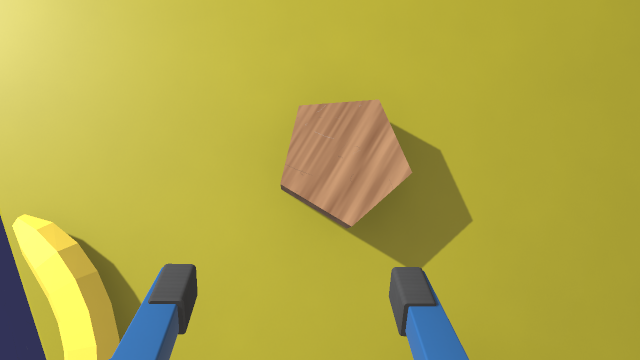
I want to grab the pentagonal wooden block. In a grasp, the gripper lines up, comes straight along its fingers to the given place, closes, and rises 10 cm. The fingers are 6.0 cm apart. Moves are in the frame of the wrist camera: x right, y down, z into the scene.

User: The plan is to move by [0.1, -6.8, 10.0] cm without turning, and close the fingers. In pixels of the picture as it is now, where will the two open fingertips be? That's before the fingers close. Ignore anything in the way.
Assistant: [247, 107] and [364, 111]

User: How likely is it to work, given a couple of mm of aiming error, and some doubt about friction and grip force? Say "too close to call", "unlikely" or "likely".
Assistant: unlikely
